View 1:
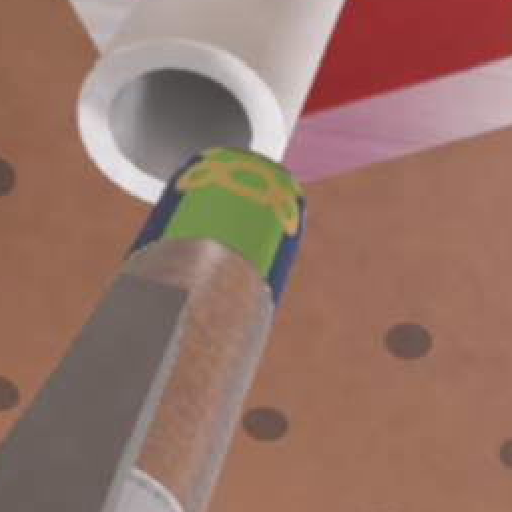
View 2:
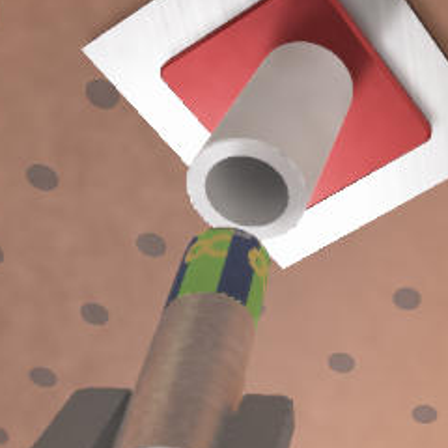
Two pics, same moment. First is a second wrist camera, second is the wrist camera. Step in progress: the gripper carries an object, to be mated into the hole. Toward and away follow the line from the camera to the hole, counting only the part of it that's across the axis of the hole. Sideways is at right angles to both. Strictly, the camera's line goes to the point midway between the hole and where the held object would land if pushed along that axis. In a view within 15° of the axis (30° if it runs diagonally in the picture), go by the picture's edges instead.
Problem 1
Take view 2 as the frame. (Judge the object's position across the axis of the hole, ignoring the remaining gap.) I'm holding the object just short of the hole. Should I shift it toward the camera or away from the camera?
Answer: I should shift it toward the camera.
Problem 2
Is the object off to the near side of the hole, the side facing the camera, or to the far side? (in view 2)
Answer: far
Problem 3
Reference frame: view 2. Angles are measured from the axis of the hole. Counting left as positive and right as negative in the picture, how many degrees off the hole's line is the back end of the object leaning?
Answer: -7°
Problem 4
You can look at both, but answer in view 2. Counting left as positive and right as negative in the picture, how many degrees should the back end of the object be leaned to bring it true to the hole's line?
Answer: 7°
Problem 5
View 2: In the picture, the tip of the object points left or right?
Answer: left
